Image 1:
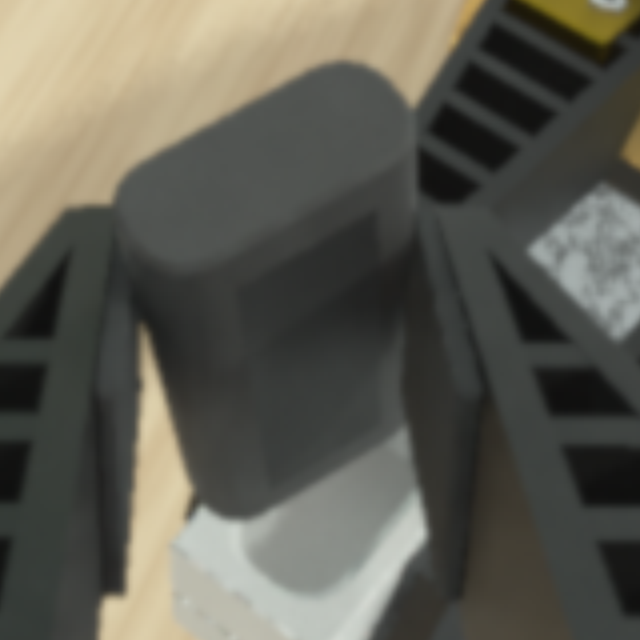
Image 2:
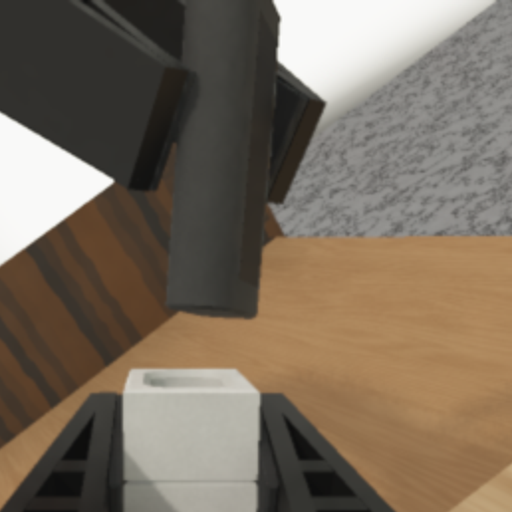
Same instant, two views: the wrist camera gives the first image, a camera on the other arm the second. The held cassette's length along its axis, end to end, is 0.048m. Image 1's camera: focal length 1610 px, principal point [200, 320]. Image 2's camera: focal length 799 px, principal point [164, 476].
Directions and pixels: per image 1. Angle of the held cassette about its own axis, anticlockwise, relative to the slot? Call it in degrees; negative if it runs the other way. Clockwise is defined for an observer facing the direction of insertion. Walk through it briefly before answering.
Across its tip, its midline runs from [201, 494] to [391, 380]
Matched to the slot, that would run from [227, 521] to [364, 355]
So it's rolled about 20° clockwise
So: -20

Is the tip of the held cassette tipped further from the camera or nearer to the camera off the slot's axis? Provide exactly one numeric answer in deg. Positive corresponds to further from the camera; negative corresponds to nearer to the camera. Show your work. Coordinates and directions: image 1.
If it were straight, the held cassette would be seen about 26° from end-on
It's seen about 25° from end-on
Its tail end leans 26 - 25 = 1° nearer to the camera, so its tip points further from the camera
So: 1

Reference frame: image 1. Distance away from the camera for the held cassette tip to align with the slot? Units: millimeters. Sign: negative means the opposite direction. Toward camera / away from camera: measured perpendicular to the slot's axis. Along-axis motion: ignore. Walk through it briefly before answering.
Image 1: tip at [297, 436], slot at [339, 486]
Image 2: tip at [213, 314], slot at [187, 378]
Let g be the gap along the axis, d the offset away from image 1's camera, and s the offset to the right in image 1
s ≈ -4.9 mm
In image 1 it looks 4.1 mm out along the axis: 0.41 g + 0.91 d + 0.03 s = 4.1
In image 2 it looks 10.4 mm out along the axis: 0.99 g - 0.09 d - 0.06 s = 10.4
Solving: g = 10.2 mm, d = 0.1 mm
So: -0.1

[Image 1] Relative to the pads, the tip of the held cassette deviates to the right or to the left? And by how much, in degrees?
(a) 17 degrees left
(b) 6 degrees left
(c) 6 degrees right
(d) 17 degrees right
c

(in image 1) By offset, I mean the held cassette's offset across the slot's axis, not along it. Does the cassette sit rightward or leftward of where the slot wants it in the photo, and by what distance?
Leftward, 4.9 mm

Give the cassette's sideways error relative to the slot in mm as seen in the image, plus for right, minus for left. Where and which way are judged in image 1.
-4.9 mm

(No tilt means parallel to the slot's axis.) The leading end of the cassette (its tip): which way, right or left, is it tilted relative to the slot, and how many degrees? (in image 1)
Right, 5°

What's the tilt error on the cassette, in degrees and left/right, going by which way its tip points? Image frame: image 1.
5° right

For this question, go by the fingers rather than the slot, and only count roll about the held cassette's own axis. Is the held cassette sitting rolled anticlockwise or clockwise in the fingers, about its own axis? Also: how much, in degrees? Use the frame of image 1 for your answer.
anticlockwise, 31 degrees
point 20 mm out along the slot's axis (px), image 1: [354, 398]
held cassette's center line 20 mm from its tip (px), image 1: [286, 341]
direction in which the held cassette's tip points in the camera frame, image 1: [0.10, 0.48, 0.87]
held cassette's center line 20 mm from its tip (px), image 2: [223, 185]
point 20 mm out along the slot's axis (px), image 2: [188, 250]
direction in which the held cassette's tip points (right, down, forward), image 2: [-0.07, 0.99, 0.15]
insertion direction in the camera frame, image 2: [0.00, 0.97, 0.23]
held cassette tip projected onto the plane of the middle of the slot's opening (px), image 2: [212, 376]
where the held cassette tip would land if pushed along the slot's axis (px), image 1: [293, 479]
